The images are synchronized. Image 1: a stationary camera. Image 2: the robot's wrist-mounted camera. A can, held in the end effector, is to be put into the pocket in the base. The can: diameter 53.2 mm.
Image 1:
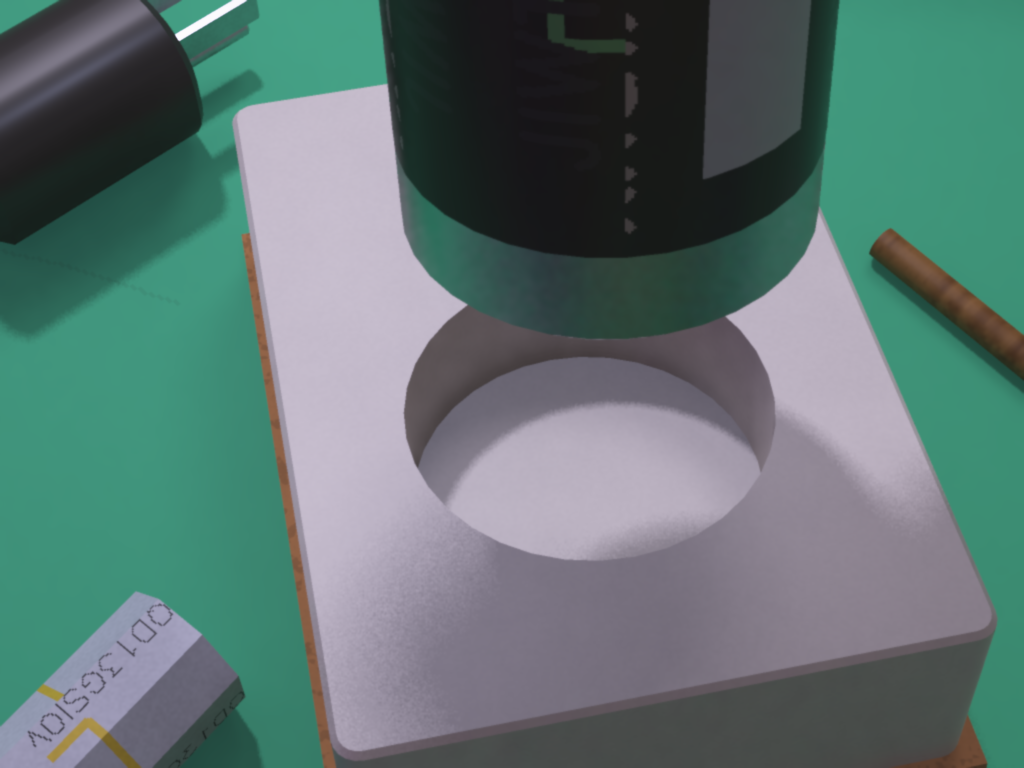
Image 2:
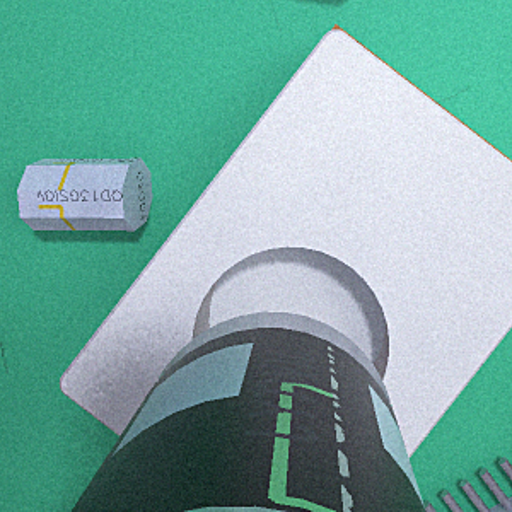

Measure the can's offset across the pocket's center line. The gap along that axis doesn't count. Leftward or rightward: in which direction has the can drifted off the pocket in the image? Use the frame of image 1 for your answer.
Rightward
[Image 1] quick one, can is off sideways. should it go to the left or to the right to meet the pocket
to the left
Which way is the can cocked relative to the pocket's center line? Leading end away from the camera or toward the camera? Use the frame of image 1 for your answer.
Toward
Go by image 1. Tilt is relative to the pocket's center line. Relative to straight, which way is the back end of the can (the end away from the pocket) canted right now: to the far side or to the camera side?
Far side
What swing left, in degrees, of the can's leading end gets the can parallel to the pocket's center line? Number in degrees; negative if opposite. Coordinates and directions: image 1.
+1
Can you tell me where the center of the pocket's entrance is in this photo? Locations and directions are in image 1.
(589, 405)
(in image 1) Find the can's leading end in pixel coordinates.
(608, 209)
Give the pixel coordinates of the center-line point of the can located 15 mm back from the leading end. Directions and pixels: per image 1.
(608, 114)
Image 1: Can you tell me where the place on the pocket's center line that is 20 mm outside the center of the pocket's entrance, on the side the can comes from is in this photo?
(589, 316)
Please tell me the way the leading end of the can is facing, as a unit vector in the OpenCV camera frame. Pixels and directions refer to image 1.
[0.04, 0.71, 0.70]
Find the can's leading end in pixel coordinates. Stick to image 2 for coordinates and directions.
(269, 437)
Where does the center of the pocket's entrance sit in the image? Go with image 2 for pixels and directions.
(290, 345)
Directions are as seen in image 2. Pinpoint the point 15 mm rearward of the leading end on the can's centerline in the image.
(264, 472)
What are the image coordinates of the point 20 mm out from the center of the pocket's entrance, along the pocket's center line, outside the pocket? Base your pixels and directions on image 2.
(282, 376)
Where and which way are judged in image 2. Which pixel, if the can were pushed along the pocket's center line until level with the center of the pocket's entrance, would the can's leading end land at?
(290, 356)
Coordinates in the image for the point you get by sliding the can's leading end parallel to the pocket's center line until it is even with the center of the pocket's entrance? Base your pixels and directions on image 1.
(604, 416)
